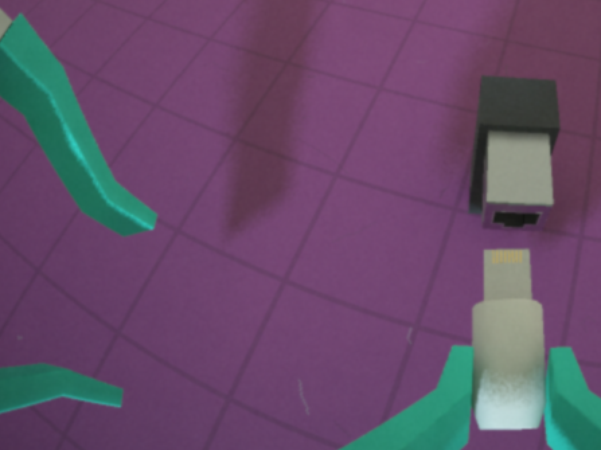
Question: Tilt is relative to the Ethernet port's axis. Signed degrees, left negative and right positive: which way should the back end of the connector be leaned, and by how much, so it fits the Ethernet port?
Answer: -2°
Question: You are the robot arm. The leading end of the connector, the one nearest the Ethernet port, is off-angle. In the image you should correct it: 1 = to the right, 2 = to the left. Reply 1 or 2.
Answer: 1
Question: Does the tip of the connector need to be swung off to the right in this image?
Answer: Yes.
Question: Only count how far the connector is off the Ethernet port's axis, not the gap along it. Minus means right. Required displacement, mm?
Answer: -2.6 mm
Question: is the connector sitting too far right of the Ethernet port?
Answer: no
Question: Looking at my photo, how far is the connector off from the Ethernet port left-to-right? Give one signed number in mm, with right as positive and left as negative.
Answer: -2.6 mm
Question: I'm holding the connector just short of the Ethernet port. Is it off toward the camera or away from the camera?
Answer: It's off away from the camera.
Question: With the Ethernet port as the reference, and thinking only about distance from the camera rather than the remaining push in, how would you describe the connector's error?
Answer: Further from the camera than the target
